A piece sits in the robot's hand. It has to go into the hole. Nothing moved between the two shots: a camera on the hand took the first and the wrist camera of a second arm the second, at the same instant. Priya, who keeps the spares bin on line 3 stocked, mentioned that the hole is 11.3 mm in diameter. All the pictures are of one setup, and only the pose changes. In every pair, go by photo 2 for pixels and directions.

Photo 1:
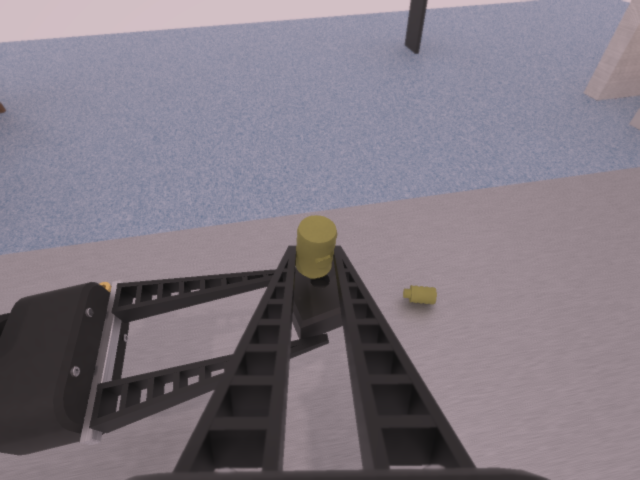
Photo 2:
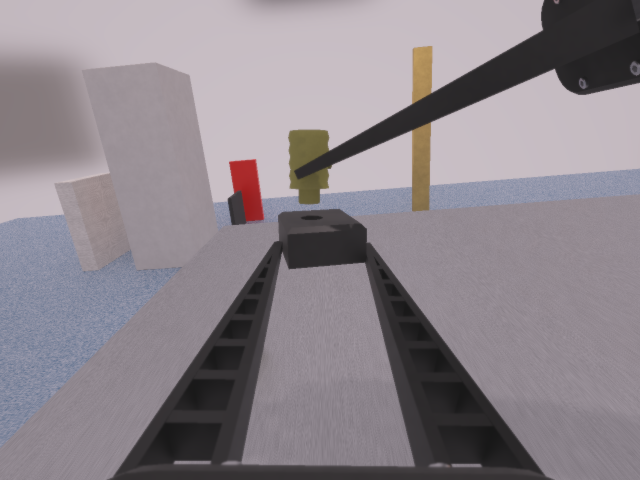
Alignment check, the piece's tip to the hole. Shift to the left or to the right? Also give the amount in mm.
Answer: 1.1 mm right
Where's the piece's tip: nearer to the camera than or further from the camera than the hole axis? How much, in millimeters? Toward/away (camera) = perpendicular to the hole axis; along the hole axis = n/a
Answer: 4.4 mm nearer
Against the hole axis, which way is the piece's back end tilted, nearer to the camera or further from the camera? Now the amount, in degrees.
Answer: 3° further
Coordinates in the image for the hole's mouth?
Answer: [311, 217]
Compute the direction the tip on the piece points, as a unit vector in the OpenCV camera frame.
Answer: [0.00, 0.97, 0.23]

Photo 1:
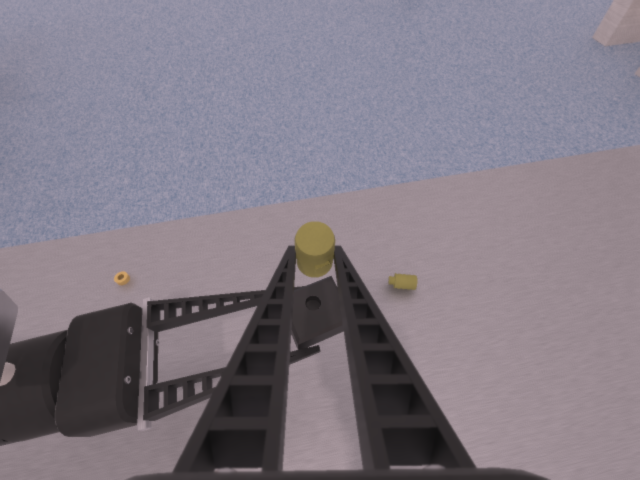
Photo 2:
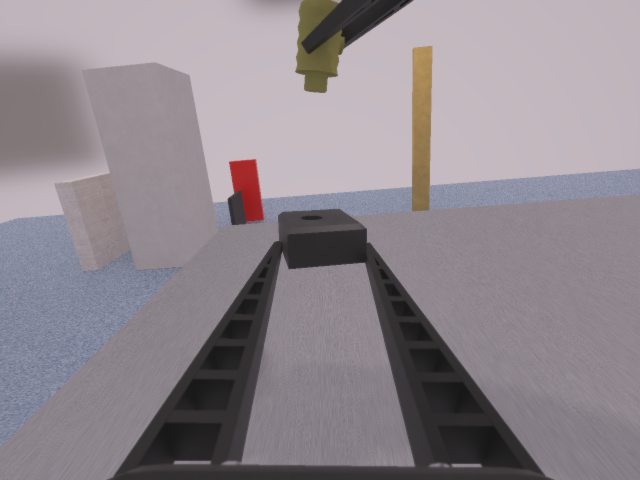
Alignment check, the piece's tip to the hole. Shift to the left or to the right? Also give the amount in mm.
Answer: 2.8 mm left
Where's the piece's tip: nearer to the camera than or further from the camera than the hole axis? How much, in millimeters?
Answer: 0.7 mm nearer
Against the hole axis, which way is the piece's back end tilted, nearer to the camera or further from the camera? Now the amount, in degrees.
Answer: 2° nearer
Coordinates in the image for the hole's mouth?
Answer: [311, 217]
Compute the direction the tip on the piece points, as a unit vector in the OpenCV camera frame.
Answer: [-0.08, 0.95, 0.31]

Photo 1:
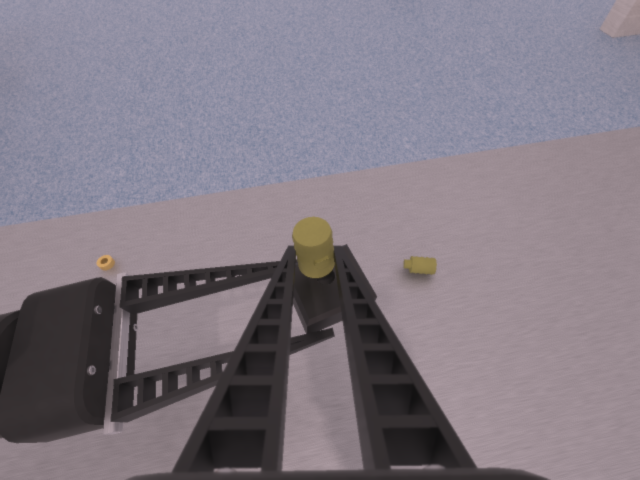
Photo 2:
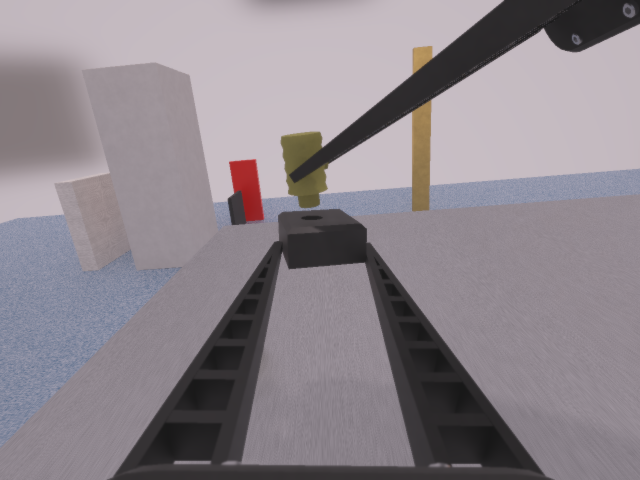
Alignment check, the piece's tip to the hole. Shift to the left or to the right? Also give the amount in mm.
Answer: 0.9 mm right
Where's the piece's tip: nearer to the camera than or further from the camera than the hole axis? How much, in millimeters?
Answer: 4.6 mm nearer
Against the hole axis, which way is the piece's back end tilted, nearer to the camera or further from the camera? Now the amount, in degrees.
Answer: 5° nearer
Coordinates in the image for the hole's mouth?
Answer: [311, 217]
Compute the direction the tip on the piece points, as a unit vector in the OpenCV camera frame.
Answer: [0.12, 0.93, 0.36]

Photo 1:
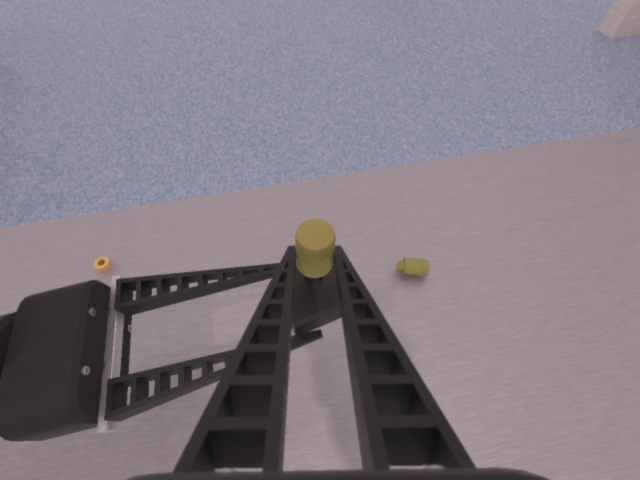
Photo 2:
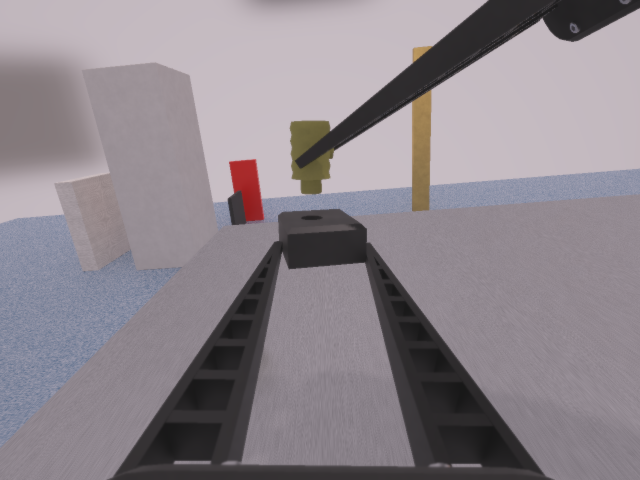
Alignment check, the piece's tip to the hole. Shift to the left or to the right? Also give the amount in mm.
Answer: 0.0 mm
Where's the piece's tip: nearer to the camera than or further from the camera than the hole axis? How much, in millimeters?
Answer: 0.0 mm
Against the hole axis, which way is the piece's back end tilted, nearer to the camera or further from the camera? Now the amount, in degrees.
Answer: 0°
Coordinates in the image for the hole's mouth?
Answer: [311, 217]
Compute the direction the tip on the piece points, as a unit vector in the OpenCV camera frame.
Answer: [0.01, 0.96, 0.28]
